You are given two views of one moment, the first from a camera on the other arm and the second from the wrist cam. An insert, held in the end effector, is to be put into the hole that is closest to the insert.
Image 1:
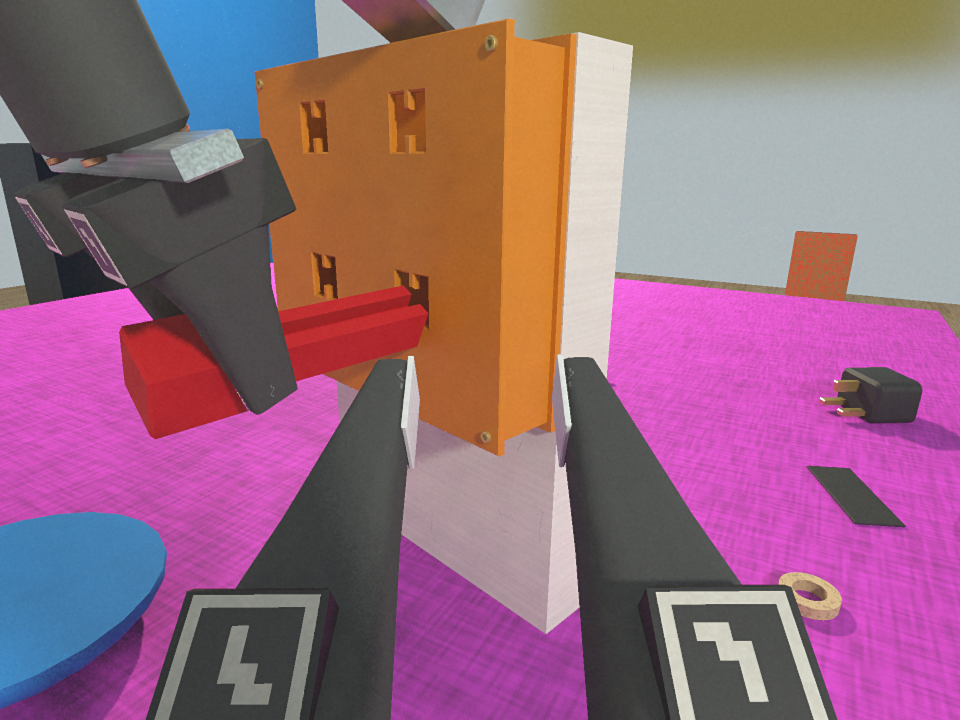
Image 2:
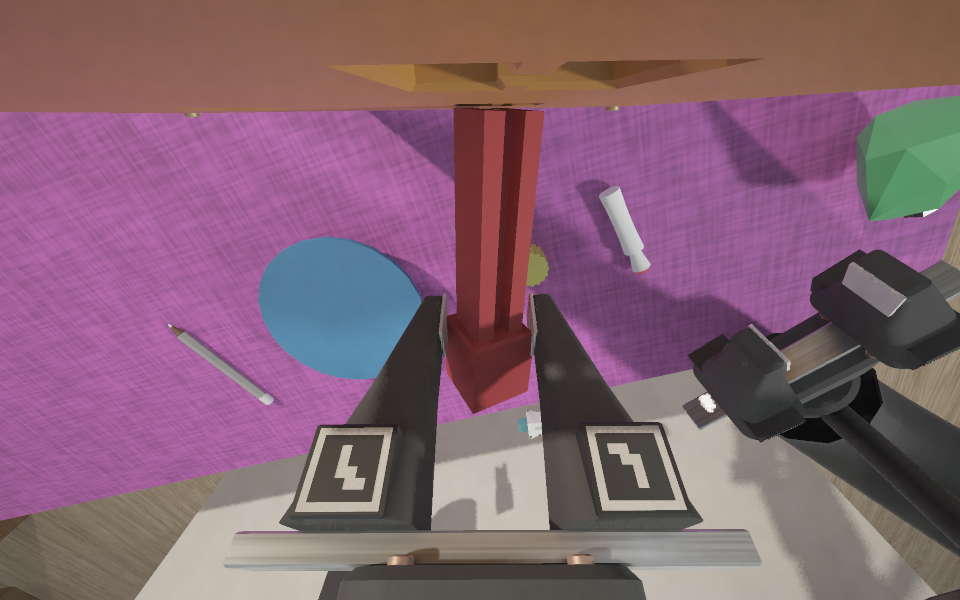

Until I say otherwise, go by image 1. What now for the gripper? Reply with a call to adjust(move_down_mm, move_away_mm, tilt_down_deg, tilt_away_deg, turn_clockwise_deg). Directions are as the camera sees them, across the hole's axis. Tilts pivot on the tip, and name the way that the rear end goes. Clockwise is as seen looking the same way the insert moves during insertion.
adjust(-5.7, -1.5, -2, -3, -29)
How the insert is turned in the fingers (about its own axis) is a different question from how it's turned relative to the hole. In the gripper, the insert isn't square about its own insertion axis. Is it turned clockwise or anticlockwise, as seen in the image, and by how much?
clockwise, 29.2°
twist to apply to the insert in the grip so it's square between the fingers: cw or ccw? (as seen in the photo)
ccw
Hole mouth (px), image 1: (411, 299)
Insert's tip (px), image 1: (410, 316)
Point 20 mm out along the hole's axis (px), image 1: (363, 308)
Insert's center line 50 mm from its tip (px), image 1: (277, 349)
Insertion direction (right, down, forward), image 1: [0.71, -0.21, 0.67]
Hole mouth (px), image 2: (497, 104)
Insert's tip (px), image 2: (497, 109)
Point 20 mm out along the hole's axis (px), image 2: (497, 197)
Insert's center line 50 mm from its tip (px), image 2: (489, 291)
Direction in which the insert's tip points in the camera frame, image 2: [0.03, -0.86, -0.51]
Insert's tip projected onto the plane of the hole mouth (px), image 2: (497, 105)
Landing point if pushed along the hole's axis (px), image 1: (412, 315)
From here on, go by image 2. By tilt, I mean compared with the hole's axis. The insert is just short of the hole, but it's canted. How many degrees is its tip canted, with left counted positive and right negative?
-2.5°
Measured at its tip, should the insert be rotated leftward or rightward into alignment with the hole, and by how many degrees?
Leftward, 2.5°
